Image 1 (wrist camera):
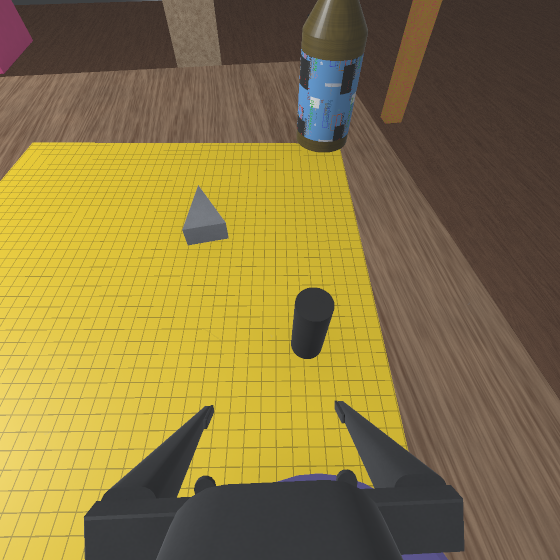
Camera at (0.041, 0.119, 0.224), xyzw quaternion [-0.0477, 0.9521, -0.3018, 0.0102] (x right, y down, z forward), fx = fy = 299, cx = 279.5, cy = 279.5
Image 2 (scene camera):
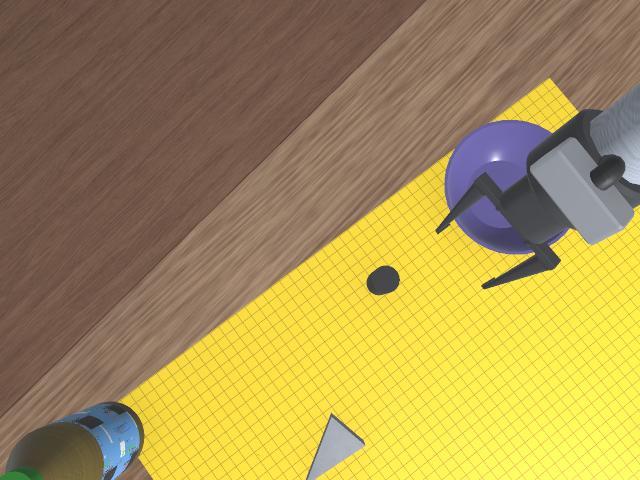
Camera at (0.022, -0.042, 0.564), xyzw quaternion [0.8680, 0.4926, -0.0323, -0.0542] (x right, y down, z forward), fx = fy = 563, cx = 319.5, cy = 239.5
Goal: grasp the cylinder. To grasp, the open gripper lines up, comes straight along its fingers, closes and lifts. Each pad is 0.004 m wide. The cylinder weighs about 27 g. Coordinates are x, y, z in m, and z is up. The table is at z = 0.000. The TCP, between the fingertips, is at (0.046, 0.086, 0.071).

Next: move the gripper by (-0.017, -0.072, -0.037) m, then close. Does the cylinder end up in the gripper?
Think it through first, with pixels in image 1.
Open fingertips: (268, 316) and (349, 314)
Their height above the table: 0.034 m
Way in: clear.
The fingers overlap it by 0.035 m from their tips.
Width at the pads: 0.024 m
Once gripped, the pads press on it head-on.
Weight: about 27 g
Center of mass: (310, 326)
The pads can hold that.
Answer: Yes

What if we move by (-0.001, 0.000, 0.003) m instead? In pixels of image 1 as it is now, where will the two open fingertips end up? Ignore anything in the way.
(214, 407) and (336, 403)

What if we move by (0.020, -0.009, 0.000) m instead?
(178, 386) and (293, 382)
